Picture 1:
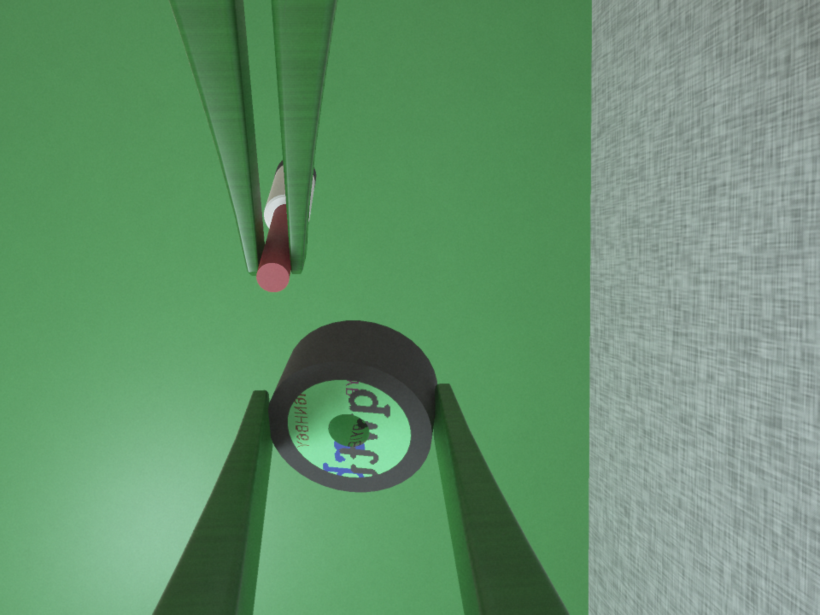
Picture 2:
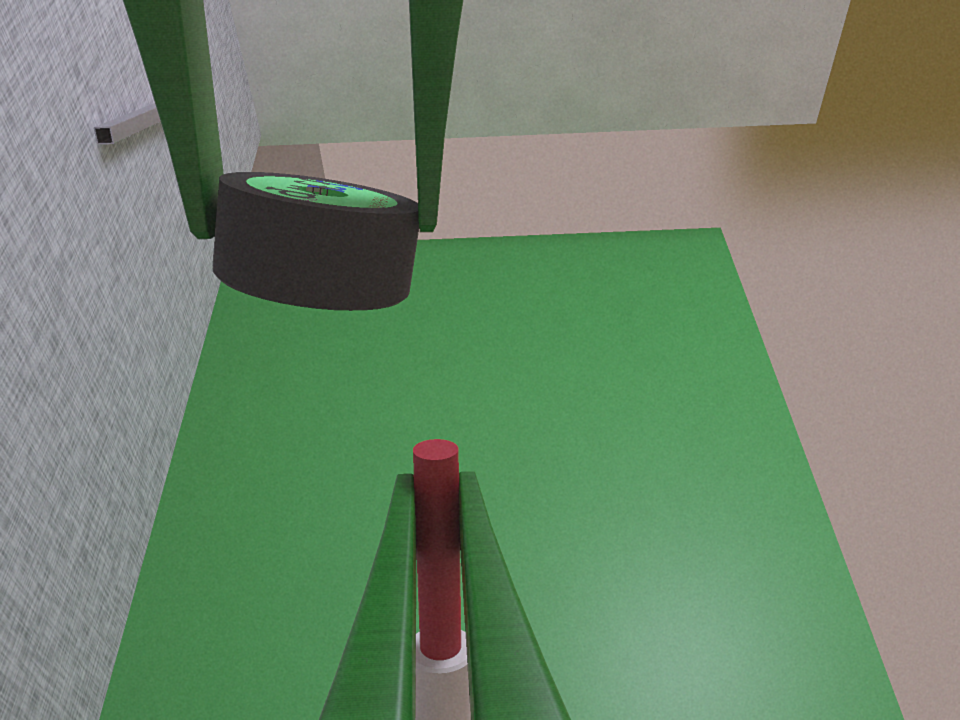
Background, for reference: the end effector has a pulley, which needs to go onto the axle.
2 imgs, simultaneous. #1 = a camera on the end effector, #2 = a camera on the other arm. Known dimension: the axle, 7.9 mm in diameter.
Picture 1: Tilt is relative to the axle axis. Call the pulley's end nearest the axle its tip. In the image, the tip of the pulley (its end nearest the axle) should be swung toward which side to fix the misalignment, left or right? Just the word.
left
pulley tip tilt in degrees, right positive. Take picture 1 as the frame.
9.7
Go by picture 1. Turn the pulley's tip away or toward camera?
away
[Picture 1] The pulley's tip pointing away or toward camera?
toward
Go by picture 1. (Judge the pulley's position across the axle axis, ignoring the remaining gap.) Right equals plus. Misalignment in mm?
22.9 mm
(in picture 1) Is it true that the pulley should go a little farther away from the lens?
No
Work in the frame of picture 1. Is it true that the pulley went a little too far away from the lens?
Yes
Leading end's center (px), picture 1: (361, 383)
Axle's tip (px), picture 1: (272, 277)
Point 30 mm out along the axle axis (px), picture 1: (258, 339)
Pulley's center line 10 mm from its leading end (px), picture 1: (354, 411)
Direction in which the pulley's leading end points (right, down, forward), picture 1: [0.11, -0.50, 0.86]
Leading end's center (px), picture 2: (312, 283)
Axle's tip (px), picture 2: (435, 449)
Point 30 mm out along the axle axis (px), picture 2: (431, 281)
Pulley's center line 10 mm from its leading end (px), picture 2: (319, 227)
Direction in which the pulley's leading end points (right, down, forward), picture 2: [-0.17, 0.94, 0.30]
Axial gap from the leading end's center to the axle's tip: 26.1 mm
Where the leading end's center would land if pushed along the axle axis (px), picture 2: (323, 417)
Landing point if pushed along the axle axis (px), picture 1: (360, 326)
